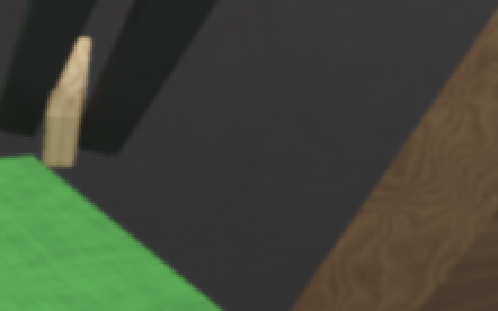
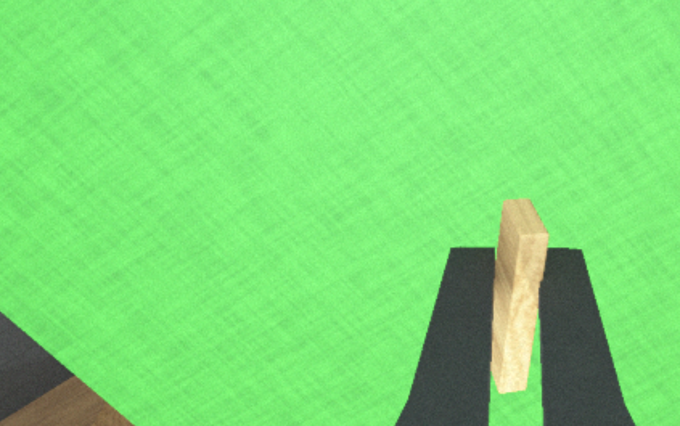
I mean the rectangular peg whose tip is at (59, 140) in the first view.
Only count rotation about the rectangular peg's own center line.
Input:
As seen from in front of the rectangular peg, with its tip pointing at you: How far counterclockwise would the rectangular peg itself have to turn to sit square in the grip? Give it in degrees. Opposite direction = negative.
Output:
-17.4

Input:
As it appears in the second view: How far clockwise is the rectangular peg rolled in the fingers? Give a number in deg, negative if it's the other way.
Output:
-17.4

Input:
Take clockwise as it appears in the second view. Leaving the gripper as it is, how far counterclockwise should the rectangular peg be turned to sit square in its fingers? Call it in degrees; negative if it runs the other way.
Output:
-17.4
